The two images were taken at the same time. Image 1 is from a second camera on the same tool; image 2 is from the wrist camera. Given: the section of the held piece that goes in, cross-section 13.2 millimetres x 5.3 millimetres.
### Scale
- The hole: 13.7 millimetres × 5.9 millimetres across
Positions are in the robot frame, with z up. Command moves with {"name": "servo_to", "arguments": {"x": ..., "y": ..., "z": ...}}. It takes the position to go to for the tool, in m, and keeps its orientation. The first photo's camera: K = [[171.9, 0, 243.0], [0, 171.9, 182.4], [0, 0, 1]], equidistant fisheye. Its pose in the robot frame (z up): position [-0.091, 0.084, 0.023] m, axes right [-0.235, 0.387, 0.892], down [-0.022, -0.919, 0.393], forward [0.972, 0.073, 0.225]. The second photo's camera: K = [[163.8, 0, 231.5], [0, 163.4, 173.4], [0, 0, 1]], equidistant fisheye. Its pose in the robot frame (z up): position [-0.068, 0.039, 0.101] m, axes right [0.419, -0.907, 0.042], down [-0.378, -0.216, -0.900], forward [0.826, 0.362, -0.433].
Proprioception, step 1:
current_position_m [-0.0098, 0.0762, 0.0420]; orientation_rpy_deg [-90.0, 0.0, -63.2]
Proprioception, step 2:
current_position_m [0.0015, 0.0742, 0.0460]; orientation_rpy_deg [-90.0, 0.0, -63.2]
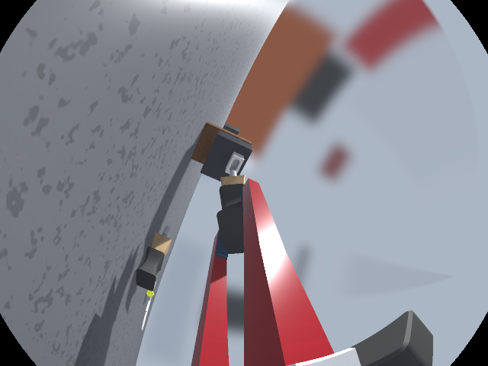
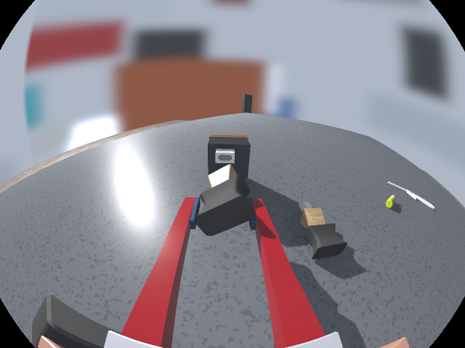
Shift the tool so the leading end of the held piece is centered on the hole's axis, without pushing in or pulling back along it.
{"name": "servo_to", "arguments": {"x": 0.0016, "y": 0.0741, "z": 0.0466}}
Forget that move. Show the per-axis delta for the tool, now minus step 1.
[0.0113, -0.0020, 0.0040]
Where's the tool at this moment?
[0.0015, 0.0742, 0.0460]
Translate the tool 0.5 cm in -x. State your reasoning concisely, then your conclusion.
Now at [0.0015, 0.0742, 0.0460]
Move by [-0.0050, 0.0000, 0.0000]
x: 0.0015 - 0.0050 = -0.0035
y: 0.0742 + 0.0000 = 0.0742
z: 0.0460 + 0.0000 = 0.0460
Final answer: {"name": "servo_to", "arguments": {"x": -0.0035, "y": 0.0742, "z": 0.0460}}
